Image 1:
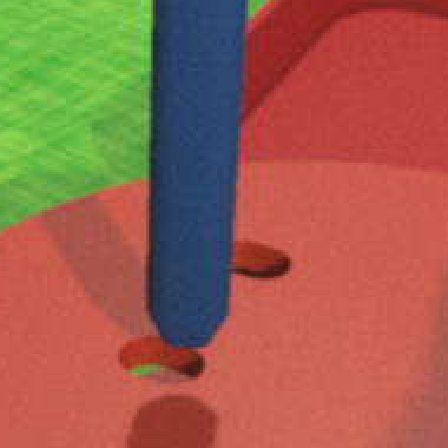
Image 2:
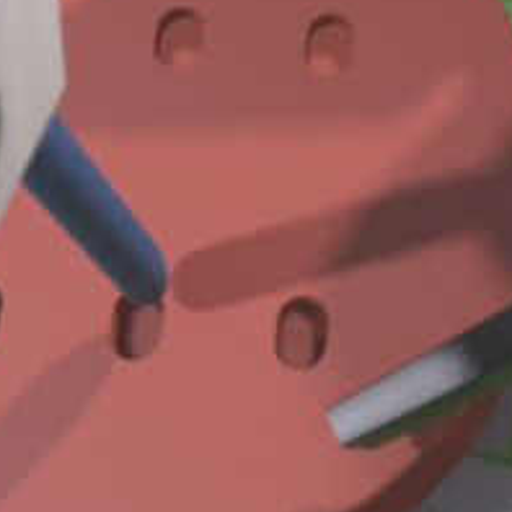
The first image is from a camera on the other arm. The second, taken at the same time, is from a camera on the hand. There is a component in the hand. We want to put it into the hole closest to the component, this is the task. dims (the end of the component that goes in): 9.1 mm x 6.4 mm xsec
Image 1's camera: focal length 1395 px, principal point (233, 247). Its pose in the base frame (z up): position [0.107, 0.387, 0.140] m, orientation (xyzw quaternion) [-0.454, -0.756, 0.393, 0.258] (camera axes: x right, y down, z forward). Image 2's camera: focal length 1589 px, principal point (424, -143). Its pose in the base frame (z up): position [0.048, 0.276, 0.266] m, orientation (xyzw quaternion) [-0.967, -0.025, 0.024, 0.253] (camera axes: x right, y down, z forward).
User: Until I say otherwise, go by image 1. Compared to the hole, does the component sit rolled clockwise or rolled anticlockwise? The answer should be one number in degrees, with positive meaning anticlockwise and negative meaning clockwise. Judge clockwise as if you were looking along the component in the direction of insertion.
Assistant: 21
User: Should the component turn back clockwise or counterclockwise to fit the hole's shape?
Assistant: clockwise
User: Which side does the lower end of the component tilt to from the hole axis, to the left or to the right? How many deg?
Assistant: Left, 1°
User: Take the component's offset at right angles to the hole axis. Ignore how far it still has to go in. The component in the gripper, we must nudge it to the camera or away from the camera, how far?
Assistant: Away from the camera, 4 mm.
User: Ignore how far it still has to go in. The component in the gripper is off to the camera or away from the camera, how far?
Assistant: To the camera, 4 mm.
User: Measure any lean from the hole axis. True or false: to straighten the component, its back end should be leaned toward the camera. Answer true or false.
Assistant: true
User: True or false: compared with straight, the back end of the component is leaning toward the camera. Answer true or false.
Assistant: false
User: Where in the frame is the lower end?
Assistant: (186, 338)
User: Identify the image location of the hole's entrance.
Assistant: (161, 360)
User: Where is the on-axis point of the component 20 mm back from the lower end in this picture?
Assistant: (192, 179)
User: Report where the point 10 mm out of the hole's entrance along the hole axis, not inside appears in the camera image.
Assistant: (162, 289)
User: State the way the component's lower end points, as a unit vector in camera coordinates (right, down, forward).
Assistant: [-0.05, 0.85, 0.53]
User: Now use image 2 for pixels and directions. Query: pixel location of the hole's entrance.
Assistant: (136, 323)
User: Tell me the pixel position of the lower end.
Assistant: (149, 281)
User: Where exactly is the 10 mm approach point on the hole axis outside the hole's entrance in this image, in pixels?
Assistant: (122, 306)
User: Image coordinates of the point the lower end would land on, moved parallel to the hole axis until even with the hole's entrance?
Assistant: (158, 292)
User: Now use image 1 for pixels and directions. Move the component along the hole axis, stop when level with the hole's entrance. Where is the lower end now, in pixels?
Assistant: (185, 383)
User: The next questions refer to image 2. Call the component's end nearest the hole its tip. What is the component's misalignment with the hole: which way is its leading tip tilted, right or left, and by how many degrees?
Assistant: Right, 2 degrees
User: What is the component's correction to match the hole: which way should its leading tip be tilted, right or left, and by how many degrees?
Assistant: Left, 2 degrees
